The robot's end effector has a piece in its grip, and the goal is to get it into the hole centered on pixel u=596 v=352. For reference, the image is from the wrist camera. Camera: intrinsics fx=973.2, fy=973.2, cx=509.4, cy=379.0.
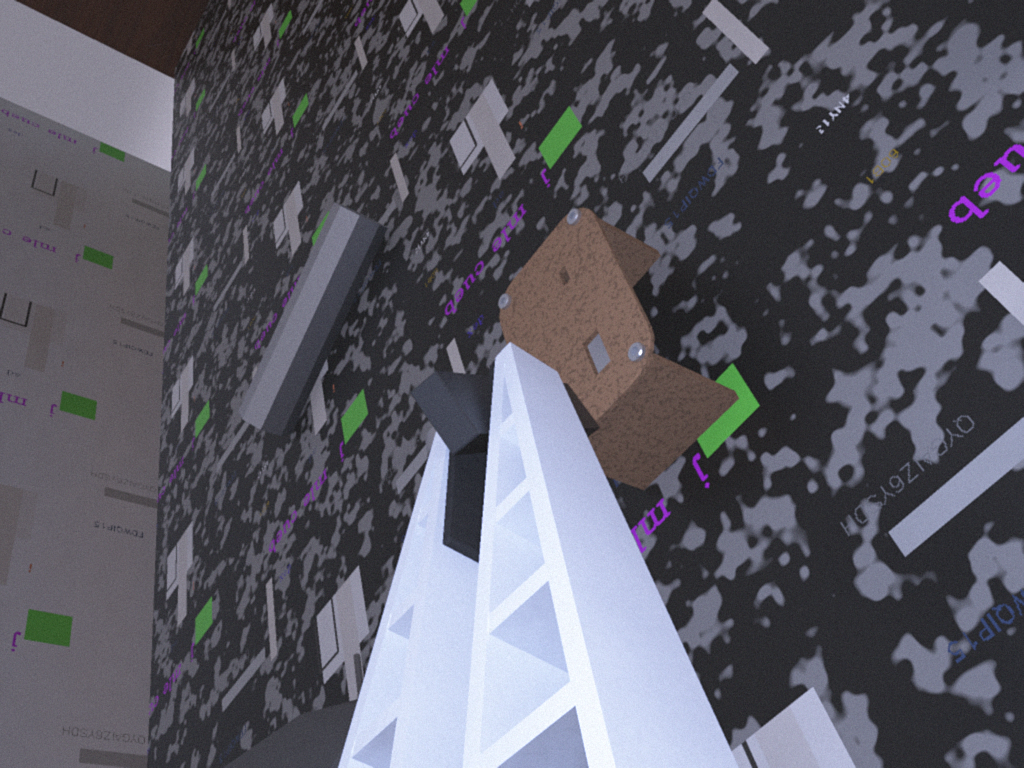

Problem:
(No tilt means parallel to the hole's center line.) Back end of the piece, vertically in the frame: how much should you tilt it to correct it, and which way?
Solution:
4.6°, up

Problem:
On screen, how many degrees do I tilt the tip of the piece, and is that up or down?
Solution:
4.6°, down

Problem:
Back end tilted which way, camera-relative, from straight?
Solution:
Toward the camera.

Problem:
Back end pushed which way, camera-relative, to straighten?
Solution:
Away from the camera.

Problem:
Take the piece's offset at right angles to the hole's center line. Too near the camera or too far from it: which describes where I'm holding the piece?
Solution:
Too near the camera.

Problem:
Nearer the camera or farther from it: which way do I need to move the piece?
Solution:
Farther from it.

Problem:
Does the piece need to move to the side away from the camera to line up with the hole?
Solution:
Yes

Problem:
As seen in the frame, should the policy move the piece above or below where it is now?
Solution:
Above

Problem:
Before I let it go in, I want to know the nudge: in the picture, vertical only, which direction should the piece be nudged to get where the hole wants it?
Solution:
Up

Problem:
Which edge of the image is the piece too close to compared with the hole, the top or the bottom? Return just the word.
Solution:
bottom
